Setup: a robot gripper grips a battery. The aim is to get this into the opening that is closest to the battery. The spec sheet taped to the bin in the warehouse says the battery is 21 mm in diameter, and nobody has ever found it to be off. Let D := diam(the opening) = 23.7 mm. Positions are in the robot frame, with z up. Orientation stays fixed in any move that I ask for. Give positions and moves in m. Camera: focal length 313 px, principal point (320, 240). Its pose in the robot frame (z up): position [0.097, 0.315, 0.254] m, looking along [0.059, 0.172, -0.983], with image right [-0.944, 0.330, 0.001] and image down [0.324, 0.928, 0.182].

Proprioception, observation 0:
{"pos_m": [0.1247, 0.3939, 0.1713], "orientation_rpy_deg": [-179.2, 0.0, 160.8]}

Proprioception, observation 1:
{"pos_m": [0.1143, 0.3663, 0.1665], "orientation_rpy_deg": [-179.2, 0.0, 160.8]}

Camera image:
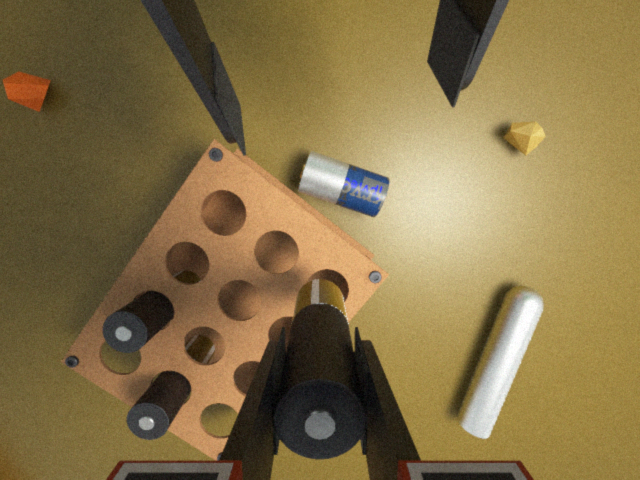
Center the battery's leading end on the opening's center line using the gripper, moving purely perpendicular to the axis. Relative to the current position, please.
[-0.0018, 0.0062, 0.0000]

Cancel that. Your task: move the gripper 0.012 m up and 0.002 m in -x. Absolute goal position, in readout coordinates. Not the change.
[0.1123, 0.3663, 0.1785]

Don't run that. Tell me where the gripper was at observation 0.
[0.1247, 0.3939, 0.1713]
